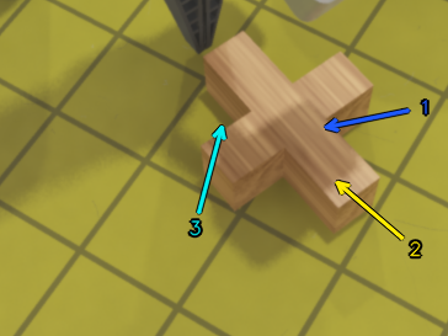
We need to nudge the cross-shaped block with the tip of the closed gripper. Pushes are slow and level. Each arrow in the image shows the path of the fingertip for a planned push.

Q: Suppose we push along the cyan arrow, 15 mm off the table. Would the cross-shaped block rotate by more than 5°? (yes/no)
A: yes
